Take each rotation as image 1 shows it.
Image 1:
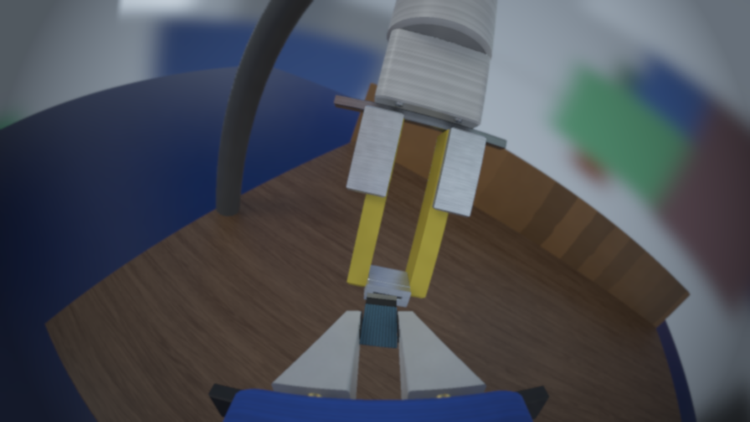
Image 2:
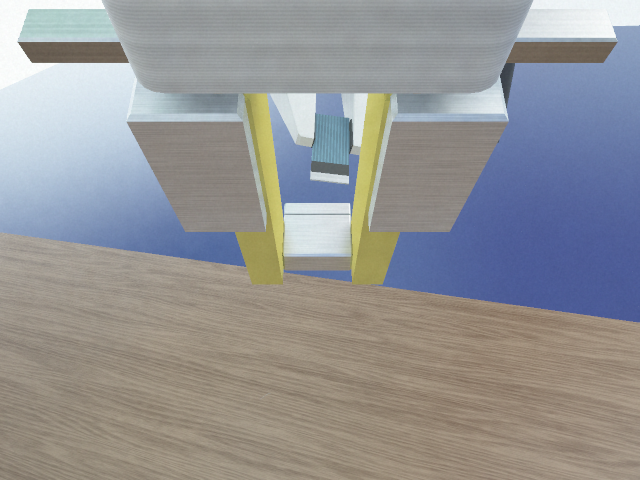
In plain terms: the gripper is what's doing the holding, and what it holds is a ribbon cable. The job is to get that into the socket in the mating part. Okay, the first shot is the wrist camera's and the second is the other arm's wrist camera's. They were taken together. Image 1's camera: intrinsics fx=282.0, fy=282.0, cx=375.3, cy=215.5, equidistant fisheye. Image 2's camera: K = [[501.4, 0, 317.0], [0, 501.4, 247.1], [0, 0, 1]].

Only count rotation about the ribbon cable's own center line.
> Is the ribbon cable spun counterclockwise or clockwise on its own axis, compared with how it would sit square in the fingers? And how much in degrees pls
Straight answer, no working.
6 degrees clockwise

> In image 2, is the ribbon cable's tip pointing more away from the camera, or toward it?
Toward
